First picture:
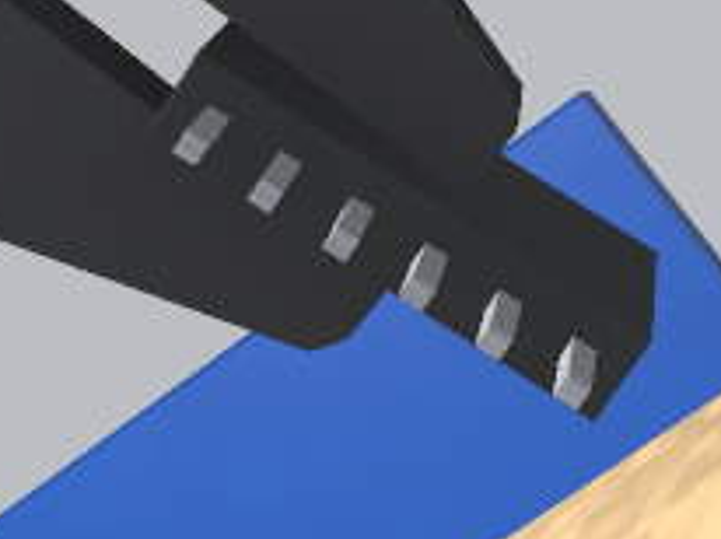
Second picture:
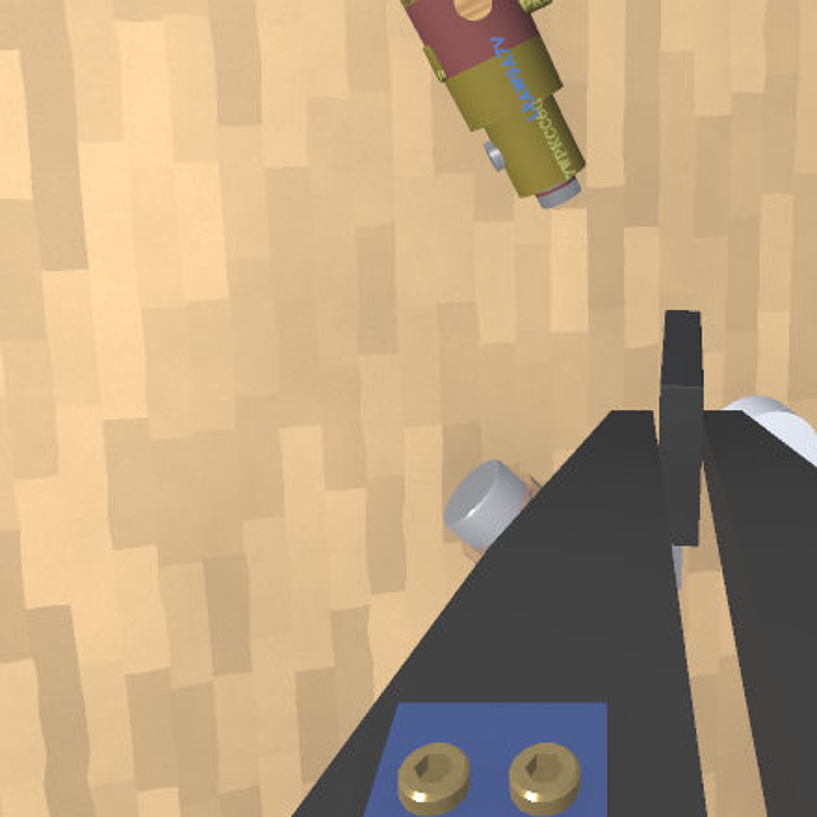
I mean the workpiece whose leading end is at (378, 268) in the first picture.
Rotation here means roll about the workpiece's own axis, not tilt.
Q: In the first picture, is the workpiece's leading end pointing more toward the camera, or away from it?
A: Toward

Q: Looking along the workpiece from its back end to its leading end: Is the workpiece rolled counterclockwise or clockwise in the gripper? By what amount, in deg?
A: Clockwise, 5°

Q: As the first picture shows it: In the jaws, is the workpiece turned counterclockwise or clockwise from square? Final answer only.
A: Counterclockwise

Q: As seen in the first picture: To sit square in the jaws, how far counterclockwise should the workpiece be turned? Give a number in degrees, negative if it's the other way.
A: -5
